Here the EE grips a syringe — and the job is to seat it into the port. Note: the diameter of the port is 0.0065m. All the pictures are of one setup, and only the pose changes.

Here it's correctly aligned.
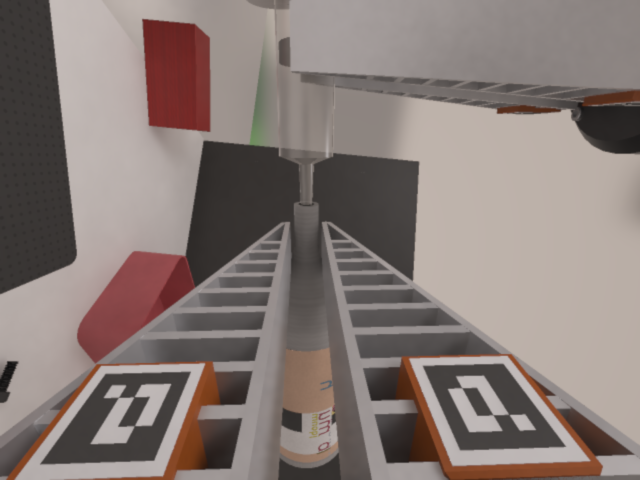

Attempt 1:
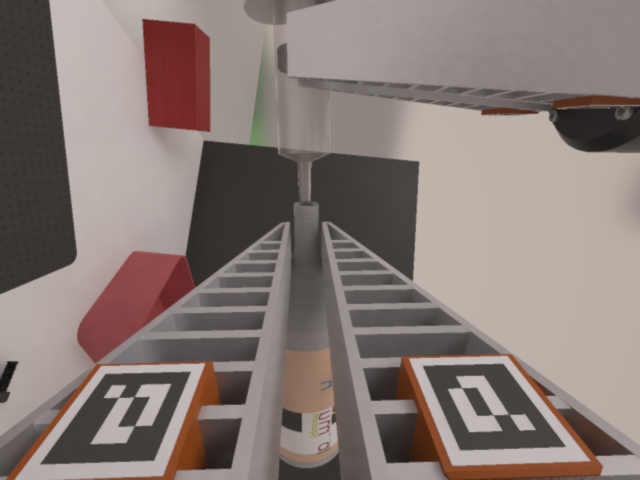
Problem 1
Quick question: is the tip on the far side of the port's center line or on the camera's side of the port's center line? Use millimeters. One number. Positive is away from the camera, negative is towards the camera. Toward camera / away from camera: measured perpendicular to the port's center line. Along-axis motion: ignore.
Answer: 4.0
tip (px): (305, 200)
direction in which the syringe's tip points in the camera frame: [0.01, 0.97, 0.24]
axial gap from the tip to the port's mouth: 0.4 mm

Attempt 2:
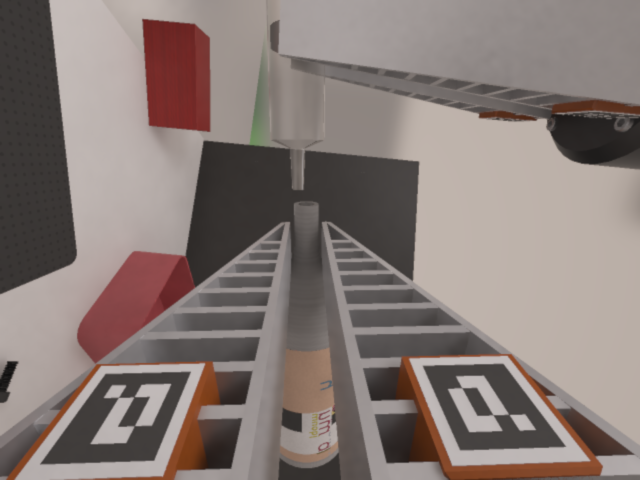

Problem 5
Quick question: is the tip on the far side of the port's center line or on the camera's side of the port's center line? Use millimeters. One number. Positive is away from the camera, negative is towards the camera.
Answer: 1.5
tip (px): (297, 189)
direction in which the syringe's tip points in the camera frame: [-0.01, 0.96, 0.28]
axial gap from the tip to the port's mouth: 5.6 mm

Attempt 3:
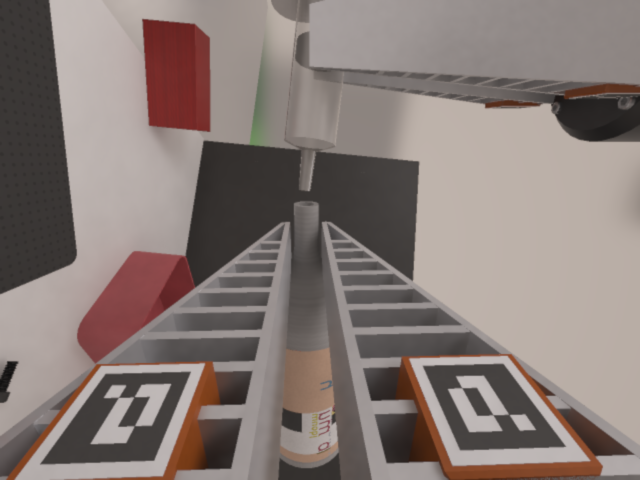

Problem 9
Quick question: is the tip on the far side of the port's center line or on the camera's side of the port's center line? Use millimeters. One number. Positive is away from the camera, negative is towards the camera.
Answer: 2.3
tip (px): (304, 190)
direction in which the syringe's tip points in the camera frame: [-0.12, 0.99, 0.11]
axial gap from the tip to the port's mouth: 5.0 mm

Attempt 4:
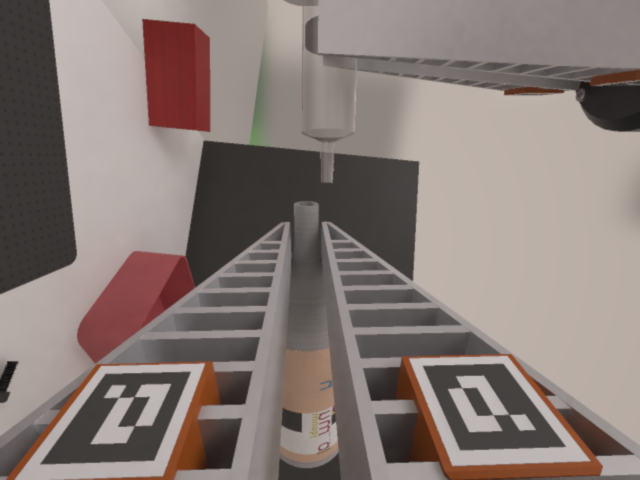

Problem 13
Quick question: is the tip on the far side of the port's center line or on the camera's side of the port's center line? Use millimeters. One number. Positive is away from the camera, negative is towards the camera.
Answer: 1.2
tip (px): (326, 182)
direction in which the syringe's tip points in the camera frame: [-0.02, 0.99, 0.17]
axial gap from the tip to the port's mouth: 8.3 mm

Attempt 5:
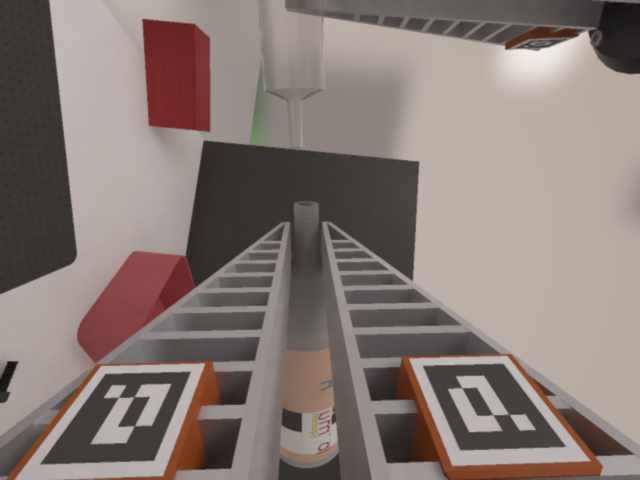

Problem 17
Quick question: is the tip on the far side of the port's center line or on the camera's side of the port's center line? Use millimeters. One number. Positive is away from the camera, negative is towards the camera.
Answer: -4.4
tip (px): (297, 147)
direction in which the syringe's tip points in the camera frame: [0.03, 0.93, 0.37]
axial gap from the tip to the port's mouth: 21.7 mm

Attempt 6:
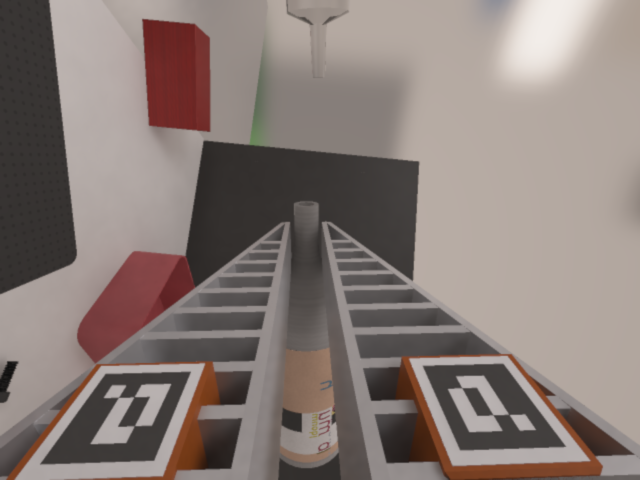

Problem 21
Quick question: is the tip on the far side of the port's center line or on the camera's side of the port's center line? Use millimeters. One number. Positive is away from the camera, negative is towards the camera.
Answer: 1.6
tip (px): (318, 77)
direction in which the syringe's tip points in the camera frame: [0.02, 0.87, 0.49]
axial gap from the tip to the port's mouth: 45.0 mm

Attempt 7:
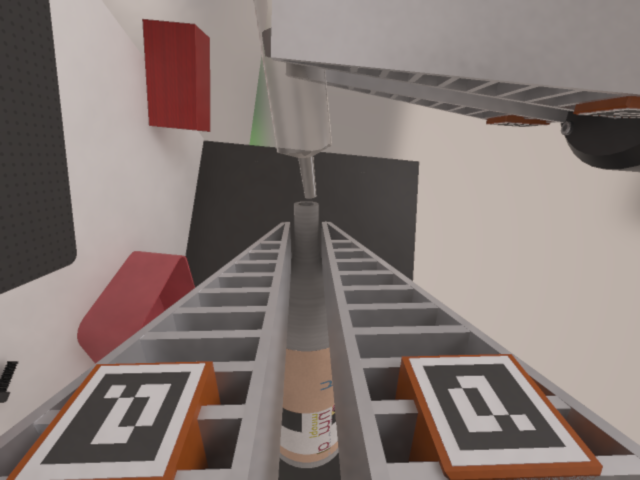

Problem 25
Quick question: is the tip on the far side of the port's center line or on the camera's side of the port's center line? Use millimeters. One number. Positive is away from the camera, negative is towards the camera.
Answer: -1.0
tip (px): (310, 196)
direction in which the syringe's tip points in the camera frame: [0.12, 0.91, 0.40]
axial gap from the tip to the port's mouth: 3.1 mm
